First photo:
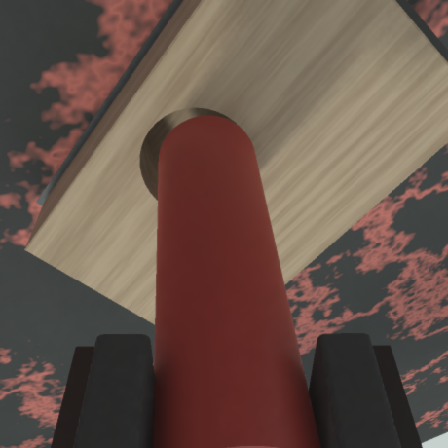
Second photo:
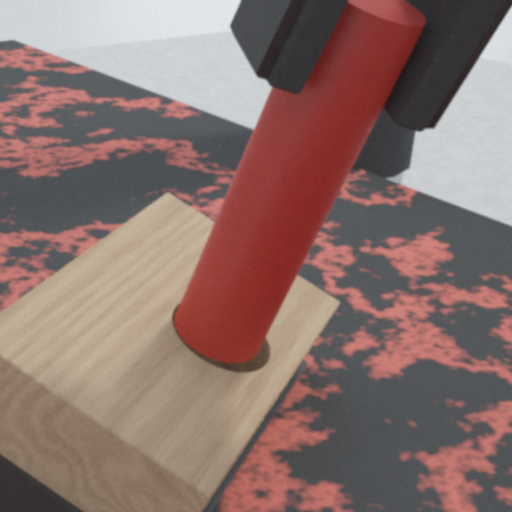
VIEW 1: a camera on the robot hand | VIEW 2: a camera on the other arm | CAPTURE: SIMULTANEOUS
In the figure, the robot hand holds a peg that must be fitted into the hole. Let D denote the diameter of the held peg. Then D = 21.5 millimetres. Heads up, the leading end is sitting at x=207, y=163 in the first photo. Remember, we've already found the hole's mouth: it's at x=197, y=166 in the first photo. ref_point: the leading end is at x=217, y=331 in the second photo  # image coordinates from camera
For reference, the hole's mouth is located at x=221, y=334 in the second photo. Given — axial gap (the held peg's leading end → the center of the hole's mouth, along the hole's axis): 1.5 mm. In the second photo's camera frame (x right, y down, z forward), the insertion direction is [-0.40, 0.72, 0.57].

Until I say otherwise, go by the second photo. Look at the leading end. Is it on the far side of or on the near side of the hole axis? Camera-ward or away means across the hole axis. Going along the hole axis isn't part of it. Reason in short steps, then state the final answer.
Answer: The second photo: leading end at x=217, y=331, hole at x=221, y=334
The first photo: leading end at x=207, y=163, hole at x=197, y=166
Let g be the gap along the axis, d the offset away from the second photo's camera, and s the offset to the right in the second photo
s ≈ -1.2 mm
In the second photo it looks 0.0 mm out along the axis: 0.83 g + 0.56 d = 0.0
In the first photo it looks 2.2 mm across the axis (right is positive): -0.48 d - 0.88 s = 2.2
Solving: g = 1.6 mm, d = -2.4 mm
So: Near side

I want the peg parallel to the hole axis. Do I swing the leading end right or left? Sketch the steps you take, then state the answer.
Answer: Leading end at x=217, y=331
50 mm back along its center line: x=302, y=149
If it were straight, that would be at x=315, y=155
The difference has a component of 14.8 px left
At about 4.88 px/mm, that's 14.8 / 4.88 = 3.0 mm
Its tail end leans asin(3.0 / 50) = 3° that way, so its leading end points right
So: Left
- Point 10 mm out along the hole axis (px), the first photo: x=196, y=188
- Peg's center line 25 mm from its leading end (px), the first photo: x=213, y=228
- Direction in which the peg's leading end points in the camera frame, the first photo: [-0.08, -0.72, 0.69]
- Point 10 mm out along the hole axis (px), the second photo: x=239, y=303
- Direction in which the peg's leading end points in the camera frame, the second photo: [-0.34, 0.74, 0.58]
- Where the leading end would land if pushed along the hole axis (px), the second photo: x=214, y=336
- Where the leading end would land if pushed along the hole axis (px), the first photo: x=207, y=160

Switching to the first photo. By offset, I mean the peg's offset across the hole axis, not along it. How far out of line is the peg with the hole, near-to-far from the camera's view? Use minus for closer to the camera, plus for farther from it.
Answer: -1.4 mm

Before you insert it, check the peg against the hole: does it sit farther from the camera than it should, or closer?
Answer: Closer
